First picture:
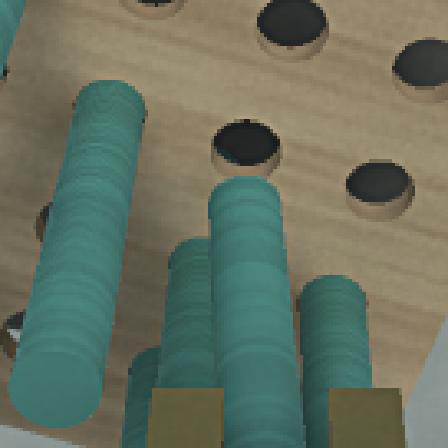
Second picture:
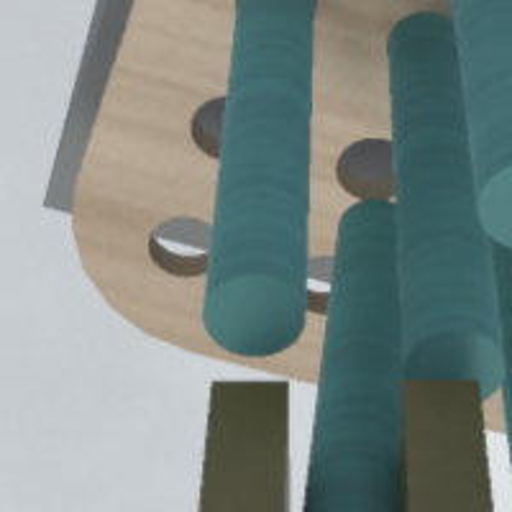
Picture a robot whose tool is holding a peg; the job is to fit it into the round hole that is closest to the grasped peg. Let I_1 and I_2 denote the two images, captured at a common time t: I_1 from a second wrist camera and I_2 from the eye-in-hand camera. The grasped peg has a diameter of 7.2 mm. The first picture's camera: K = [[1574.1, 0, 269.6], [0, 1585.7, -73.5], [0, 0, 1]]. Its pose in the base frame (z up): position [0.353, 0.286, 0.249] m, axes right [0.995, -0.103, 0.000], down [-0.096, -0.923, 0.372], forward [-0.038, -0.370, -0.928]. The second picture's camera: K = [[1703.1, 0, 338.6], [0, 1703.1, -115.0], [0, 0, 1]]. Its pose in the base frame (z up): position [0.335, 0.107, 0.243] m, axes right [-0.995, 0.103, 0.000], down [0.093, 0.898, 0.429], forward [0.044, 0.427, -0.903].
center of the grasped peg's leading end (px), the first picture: [244, 204]
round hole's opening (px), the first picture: [245, 151]
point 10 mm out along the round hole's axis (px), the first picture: [244, 203]
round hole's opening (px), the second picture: [374, 169]
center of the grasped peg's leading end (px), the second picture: [376, 233]
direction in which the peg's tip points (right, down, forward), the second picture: [0.06, -0.30, 0.95]
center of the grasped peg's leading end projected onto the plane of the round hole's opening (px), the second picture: [374, 169]
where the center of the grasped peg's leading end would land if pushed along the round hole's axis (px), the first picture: [245, 152]

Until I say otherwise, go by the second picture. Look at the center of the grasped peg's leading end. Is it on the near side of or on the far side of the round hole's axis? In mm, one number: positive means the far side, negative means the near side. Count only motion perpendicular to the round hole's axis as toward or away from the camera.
0.0

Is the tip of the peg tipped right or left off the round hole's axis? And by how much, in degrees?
3 degrees right

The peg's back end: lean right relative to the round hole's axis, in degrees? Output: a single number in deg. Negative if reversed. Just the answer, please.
-3

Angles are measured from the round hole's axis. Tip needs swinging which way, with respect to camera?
Toward the camera.

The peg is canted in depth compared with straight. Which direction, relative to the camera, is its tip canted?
Away from the camera
